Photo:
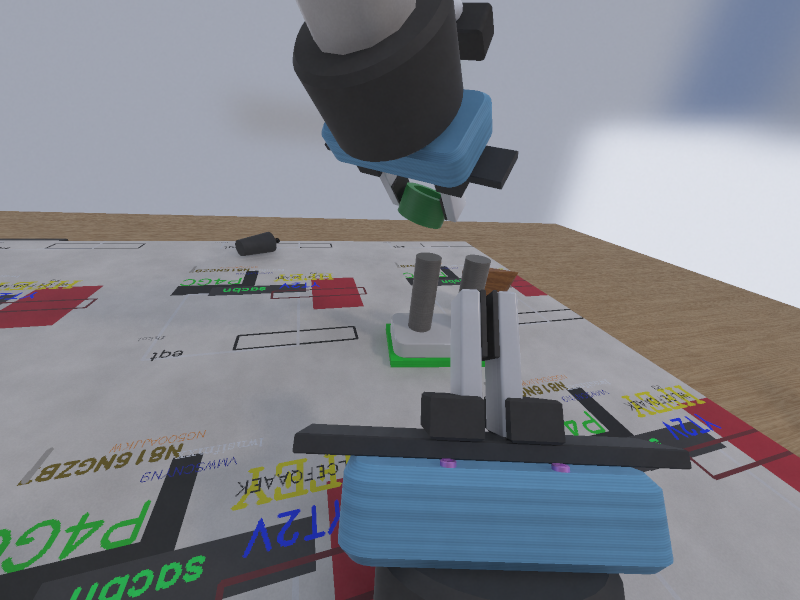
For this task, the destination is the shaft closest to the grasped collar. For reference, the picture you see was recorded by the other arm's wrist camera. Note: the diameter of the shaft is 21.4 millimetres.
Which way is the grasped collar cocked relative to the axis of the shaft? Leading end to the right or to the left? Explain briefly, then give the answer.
Leading end at [419, 218]
20 mm back along its center line: [429, 194]
If it were straight, that would be at [422, 192]
The difference has a component of 6.9 px to the right
At about 1.3 px/mm, that's 6.9 / 1.3 = 5.3 mm
Its rear end leans asin(5.3 / 20) = 15° that way, so its leading end points to the left
Answer: left
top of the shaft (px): [429, 256]
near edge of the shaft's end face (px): [428, 260]
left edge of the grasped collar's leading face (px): [397, 209]
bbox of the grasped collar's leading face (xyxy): [397, 207, 441, 229]
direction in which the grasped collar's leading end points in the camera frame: [-0.34, 0.80, 0.50]
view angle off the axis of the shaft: 72 degrees
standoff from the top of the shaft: 28.8 mm
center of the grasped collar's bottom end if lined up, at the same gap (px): [433, 221]
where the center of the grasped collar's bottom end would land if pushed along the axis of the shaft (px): [415, 252]
